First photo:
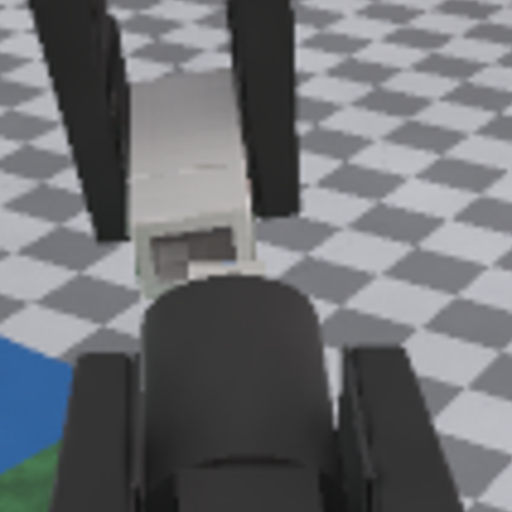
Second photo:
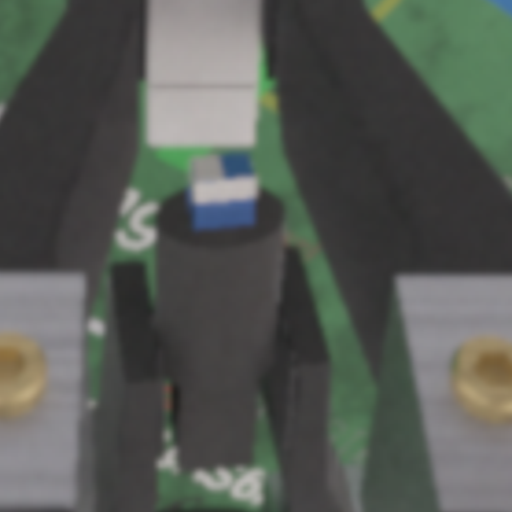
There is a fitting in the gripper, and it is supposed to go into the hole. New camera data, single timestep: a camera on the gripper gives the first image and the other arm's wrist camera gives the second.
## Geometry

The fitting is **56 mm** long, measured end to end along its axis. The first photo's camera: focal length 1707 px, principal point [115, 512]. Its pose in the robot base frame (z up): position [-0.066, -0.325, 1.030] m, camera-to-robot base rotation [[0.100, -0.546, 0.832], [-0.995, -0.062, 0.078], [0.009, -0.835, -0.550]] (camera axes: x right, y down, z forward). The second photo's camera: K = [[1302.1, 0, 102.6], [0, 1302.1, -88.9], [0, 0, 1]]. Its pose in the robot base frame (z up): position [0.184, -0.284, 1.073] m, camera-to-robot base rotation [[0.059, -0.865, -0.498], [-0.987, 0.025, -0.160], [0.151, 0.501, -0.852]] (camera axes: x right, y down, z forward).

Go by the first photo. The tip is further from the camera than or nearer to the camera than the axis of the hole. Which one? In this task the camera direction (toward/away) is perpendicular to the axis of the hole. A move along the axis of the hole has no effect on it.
nearer
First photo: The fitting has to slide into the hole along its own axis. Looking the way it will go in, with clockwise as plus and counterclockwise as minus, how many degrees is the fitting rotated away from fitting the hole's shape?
+7°
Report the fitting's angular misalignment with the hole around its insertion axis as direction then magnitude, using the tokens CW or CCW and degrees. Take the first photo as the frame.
CW 7
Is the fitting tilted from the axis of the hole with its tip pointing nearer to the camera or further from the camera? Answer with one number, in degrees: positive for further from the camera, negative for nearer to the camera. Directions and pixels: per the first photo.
0
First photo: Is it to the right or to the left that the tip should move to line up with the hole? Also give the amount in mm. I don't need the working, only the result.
3 mm left
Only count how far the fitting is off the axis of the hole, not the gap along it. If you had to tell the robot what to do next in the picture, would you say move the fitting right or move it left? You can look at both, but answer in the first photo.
I'd say move it left.
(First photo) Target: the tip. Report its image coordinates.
[225, 280]
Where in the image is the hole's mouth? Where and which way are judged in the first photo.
[194, 255]
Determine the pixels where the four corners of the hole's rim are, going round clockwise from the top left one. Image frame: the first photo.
[148, 237], [232, 225], [239, 272], [157, 284]
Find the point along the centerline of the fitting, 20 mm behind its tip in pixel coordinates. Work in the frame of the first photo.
[236, 397]
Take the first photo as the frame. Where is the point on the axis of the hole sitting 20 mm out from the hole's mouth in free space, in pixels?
[200, 364]
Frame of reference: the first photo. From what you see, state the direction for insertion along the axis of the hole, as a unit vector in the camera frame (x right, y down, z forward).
[0.01, -0.61, 0.79]
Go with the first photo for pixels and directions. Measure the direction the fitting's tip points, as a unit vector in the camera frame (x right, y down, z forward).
[0.01, -0.61, 0.79]
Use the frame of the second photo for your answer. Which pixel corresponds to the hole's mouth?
[199, 119]
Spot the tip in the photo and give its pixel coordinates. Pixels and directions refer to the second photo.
[222, 166]
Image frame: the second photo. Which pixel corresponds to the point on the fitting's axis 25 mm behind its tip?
[216, 303]
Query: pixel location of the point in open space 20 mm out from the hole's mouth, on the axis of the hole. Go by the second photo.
[195, 236]
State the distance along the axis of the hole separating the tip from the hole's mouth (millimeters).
7
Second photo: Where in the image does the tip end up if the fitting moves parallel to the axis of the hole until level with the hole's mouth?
[224, 123]
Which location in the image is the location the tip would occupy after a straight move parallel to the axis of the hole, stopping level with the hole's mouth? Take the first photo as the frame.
[222, 244]
